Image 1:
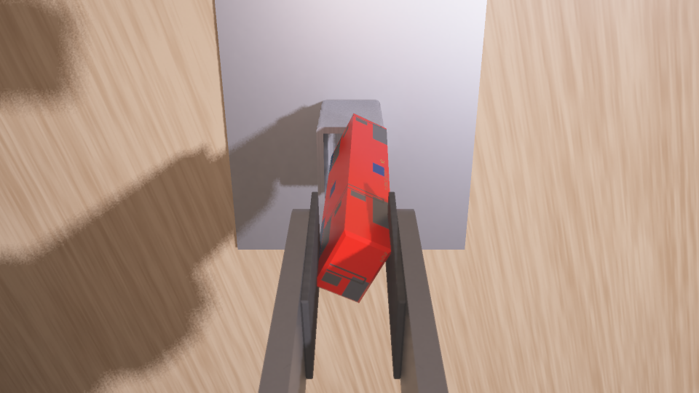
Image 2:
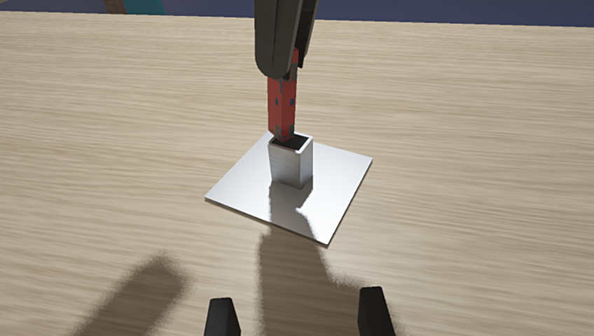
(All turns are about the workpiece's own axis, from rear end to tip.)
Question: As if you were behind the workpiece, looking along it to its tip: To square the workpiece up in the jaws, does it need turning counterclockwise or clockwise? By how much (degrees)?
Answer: counterclockwise, 26°
